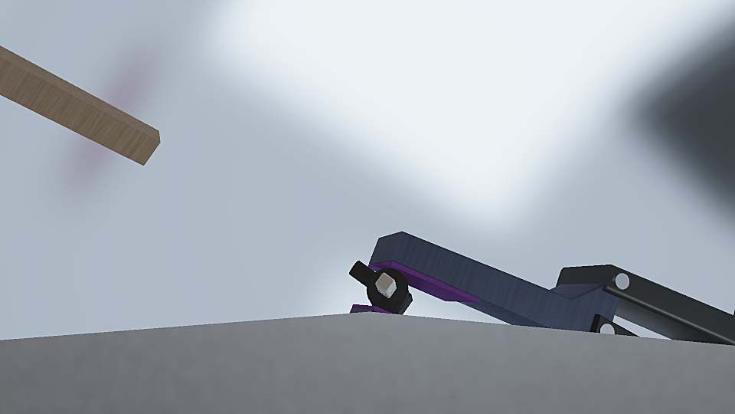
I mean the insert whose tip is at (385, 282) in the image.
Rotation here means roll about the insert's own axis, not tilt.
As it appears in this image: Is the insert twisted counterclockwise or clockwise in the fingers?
Clockwise
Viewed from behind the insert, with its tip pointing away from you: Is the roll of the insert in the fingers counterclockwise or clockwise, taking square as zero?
Counterclockwise
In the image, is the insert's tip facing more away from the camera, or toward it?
Toward
